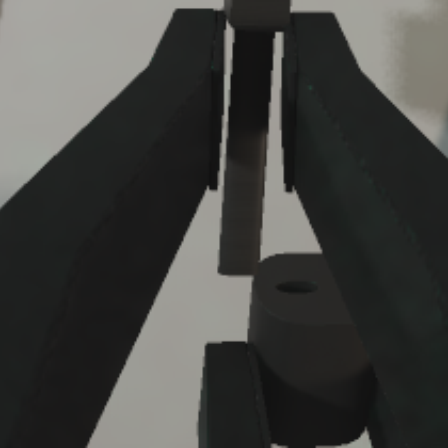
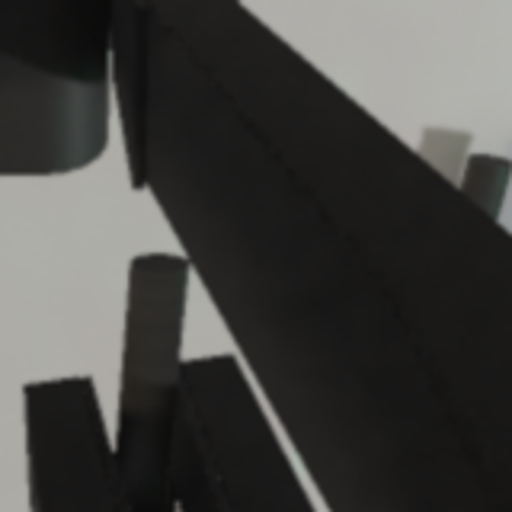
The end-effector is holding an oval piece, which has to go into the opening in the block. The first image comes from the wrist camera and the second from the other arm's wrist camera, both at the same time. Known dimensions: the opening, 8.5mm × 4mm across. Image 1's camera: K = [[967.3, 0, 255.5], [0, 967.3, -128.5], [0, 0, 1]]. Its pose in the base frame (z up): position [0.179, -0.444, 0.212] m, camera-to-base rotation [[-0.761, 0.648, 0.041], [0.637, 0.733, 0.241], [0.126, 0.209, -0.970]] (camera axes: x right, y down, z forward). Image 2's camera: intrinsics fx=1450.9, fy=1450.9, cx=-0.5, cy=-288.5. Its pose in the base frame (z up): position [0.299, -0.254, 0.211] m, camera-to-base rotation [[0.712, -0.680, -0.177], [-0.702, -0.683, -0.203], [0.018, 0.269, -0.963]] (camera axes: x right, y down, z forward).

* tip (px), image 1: (238, 272)
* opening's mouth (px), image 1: (297, 286)
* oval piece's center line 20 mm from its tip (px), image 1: (245, 162)
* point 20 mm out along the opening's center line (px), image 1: (306, 193)
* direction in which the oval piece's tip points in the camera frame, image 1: [-0.07, 1.00, 0.00]
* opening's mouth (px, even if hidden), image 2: (42, 125)
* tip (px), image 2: (159, 263)
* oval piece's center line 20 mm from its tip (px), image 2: (149, 373)
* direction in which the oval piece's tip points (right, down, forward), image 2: [0.02, -0.89, -0.45]
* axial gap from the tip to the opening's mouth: 11 mm
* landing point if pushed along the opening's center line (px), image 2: (162, 181)
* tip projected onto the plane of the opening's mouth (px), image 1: (233, 329)
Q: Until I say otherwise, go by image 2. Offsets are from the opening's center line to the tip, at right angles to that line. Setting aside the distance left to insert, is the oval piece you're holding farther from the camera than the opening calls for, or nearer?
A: Nearer
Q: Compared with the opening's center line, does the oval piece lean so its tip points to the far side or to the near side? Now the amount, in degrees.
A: 11° to the near side
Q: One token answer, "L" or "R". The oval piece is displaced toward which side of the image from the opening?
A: R
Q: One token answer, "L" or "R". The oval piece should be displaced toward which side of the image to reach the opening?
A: L
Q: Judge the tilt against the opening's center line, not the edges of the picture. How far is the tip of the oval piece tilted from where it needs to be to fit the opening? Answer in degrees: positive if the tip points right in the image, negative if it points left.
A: +2°
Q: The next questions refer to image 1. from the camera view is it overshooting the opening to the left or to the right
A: to the left
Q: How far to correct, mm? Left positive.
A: -11 mm
